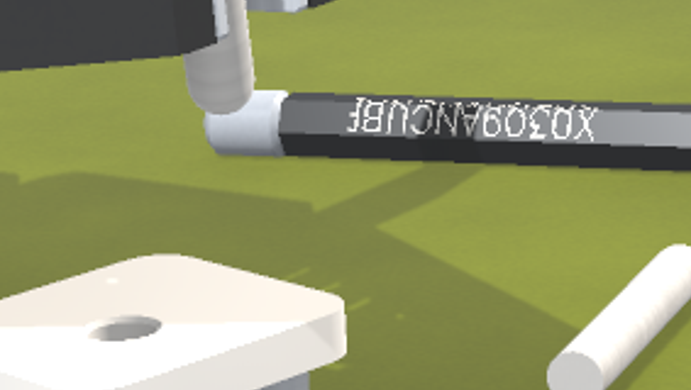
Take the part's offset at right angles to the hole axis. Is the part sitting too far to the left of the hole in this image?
No

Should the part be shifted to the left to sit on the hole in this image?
Yes

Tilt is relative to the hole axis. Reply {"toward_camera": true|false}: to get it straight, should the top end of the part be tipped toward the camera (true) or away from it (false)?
{"toward_camera": false}

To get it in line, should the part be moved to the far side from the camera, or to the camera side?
To the far side from the camera, 4.9 mm.

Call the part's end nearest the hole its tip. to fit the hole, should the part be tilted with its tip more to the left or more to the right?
left

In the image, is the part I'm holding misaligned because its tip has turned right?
Yes
